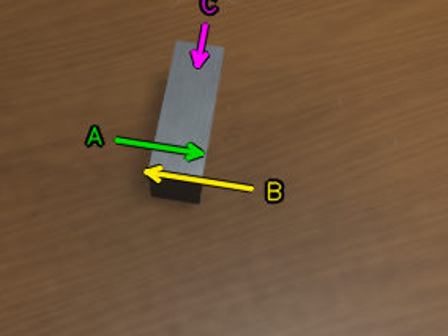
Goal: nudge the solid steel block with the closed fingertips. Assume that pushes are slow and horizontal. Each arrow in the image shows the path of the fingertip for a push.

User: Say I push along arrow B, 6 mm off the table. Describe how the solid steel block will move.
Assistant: It slides, and turns clockwise by about 40° (seen from above).
